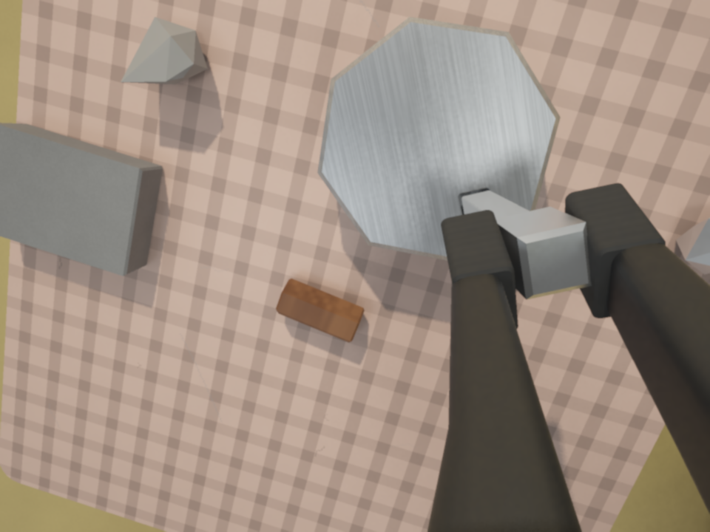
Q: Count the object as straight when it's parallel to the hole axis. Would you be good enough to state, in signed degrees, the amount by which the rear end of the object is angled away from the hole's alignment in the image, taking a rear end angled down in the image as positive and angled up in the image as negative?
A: +2°
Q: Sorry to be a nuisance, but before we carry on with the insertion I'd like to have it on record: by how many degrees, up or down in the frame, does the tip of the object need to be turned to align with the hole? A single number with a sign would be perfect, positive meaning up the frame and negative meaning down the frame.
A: -2°
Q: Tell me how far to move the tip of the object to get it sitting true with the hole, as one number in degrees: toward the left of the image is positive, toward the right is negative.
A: -7°
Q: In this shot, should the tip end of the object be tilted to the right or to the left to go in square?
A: It should be tilted to the right.
